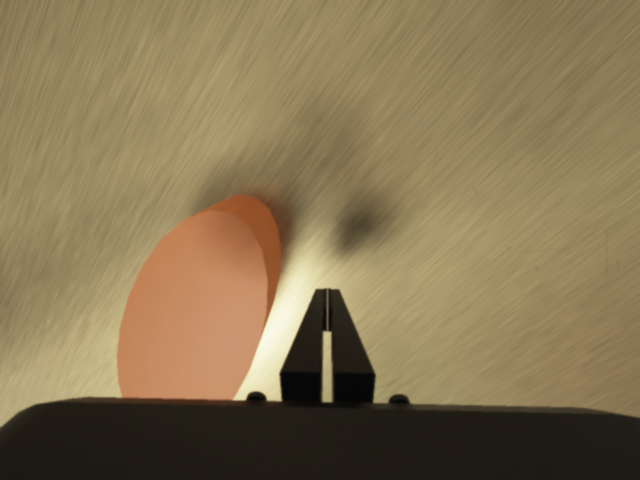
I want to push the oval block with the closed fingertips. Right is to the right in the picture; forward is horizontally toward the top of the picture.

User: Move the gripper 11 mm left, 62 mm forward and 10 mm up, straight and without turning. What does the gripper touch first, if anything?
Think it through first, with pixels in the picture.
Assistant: Path of the gripper's tip: [327, 298] to [301, 178]
Height above the table: 25 mm to 35 mm
Nothing is in the way.
Answer: Nothing

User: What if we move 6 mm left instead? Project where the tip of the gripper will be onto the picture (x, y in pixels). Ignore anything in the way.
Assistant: [315, 298]

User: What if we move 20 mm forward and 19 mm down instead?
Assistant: [327, 248]

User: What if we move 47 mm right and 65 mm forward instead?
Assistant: [439, 170]

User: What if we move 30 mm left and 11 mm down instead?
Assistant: [274, 286]

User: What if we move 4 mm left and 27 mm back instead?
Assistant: [319, 339]

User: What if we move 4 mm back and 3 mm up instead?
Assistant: [327, 307]
